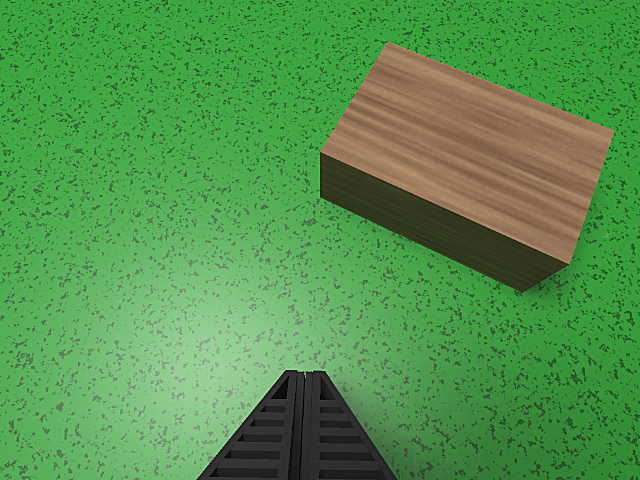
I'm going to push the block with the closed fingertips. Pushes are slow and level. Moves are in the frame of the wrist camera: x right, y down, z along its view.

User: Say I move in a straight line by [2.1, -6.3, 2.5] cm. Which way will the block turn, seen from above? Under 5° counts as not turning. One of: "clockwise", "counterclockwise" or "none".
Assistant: clockwise
